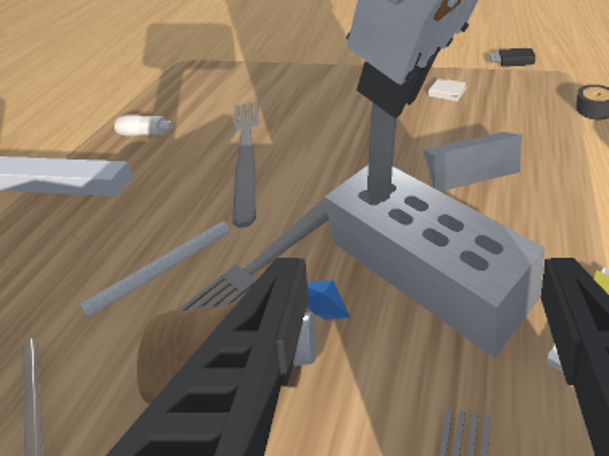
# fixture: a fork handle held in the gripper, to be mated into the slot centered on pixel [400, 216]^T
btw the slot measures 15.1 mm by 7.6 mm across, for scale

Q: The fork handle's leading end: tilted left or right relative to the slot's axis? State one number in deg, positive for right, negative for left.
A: -8
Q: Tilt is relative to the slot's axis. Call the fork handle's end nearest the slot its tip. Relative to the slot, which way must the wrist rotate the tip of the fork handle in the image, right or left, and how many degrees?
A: Right, 8 degrees
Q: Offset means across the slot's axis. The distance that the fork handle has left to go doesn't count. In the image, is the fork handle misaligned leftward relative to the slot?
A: Yes
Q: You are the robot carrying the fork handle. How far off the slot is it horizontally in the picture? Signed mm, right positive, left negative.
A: -11 mm
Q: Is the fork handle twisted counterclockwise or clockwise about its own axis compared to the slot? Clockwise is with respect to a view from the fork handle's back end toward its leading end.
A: counterclockwise
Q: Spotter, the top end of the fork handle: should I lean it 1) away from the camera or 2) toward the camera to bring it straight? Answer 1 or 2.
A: 1
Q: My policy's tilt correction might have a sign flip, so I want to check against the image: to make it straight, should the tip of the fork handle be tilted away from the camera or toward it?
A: The tip should be tilted toward the camera.
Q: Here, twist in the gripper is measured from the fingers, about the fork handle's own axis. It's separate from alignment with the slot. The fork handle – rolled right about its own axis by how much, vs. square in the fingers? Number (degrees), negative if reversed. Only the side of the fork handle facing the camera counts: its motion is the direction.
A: -1
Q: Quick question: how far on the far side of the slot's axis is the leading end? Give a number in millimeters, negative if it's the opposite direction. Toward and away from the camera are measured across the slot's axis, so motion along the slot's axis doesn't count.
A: +14
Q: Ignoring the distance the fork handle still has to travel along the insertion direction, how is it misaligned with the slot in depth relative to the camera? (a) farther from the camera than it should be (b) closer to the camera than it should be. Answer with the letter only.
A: a
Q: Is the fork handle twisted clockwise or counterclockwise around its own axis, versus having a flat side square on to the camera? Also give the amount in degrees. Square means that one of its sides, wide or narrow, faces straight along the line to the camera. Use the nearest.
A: 32° clockwise
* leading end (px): (378,198)
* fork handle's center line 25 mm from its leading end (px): (380,163)
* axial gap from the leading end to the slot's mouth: 2 mm
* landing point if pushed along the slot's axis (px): (378,200)
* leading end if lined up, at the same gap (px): (400,213)
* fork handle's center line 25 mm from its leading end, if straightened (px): (373,161)
